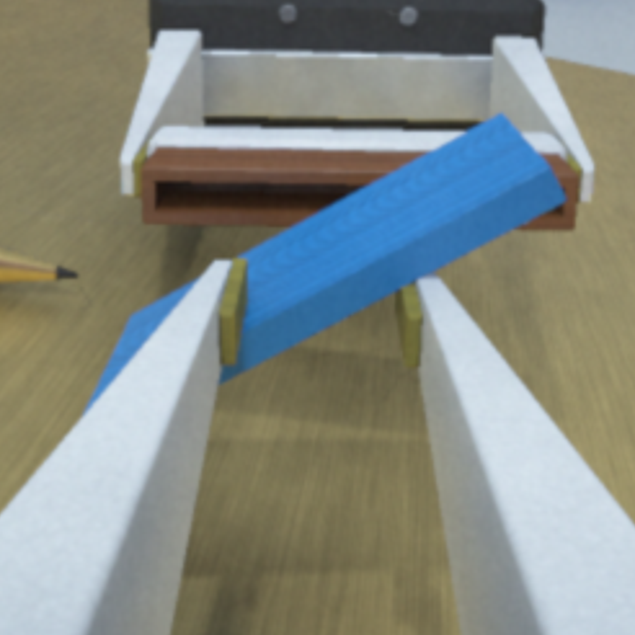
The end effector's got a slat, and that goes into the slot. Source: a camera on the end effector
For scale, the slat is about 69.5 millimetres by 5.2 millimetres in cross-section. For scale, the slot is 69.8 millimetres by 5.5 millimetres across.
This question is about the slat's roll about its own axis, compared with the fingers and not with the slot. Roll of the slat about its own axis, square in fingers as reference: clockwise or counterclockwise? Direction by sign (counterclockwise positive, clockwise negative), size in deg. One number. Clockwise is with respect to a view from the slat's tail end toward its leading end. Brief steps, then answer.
Across its leading end, its midline runs from [140, 327] to [508, 126]
Square in the fingers, that would run from [106, 226] to [530, 232]
So it's rolled about 31° counterclockwise
Answer: 31
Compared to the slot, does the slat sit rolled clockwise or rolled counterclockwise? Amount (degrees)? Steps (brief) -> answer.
Across its leading end, its midline runs from [140, 327] to [508, 126]
Matched to the slot, that would run from [106, 226] to [530, 232]
So it's rolled about 31° counterclockwise
Answer: Counterclockwise, 31°
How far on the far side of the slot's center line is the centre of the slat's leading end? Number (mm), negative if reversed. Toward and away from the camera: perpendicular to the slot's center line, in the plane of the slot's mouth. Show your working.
Leading end at [319, 229], slot at [360, 199]
Gap along the axis ≈ 7.6 mm
Pushed straight in, it lands at [320, 216]
Its miss has a component of 14.3 px away from the camera
Scale that way ≈ 5.64 px/mm
Offset = 14.3 / 5.64 = 2.5 mm
Answer: 2.5
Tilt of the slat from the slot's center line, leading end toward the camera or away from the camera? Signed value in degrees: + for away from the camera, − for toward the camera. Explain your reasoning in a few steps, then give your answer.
If it were straight, the slat would be seen about 17° from end-on
It's seen about 17° from end-on
Its tail end leans 17 - 17 = 0°
Answer: 0
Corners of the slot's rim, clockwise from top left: [154, 180], [565, 187], [563, 218], [155, 212]
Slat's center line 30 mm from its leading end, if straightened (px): [318, 294]
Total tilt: 0°
